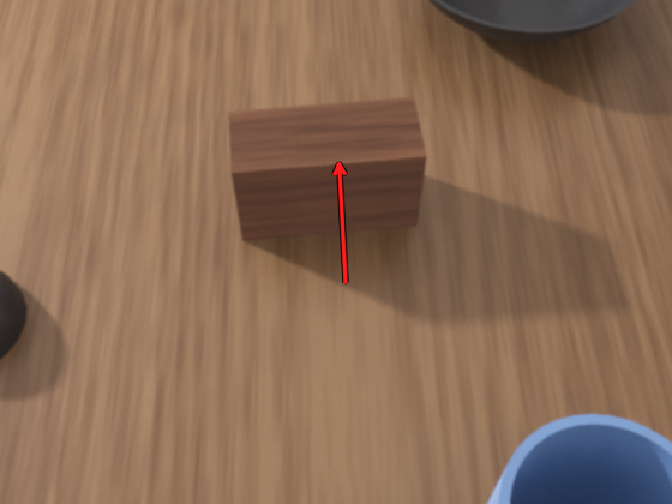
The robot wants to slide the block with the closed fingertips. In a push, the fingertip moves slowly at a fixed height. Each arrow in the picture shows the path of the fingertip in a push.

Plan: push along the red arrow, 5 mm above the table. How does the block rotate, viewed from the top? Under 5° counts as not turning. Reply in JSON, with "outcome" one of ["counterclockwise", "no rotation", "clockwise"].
{"outcome": "counterclockwise"}
